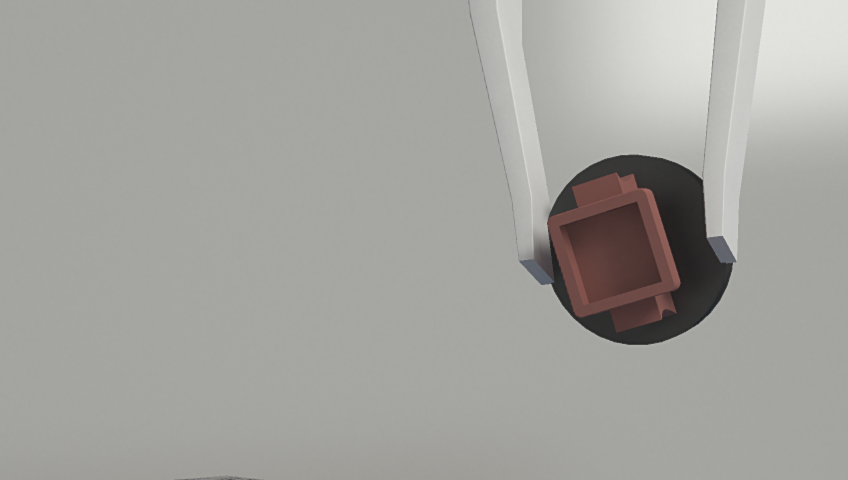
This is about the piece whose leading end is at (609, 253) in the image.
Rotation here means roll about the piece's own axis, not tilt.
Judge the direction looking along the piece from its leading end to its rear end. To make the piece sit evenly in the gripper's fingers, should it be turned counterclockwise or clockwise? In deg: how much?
clockwise, 10 deg
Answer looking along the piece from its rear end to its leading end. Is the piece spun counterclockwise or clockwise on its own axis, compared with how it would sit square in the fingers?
clockwise
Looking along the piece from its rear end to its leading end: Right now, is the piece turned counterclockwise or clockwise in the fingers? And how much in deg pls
clockwise, 10 deg
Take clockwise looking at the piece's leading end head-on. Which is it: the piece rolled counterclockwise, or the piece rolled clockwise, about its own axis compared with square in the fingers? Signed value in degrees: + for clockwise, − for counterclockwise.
-10
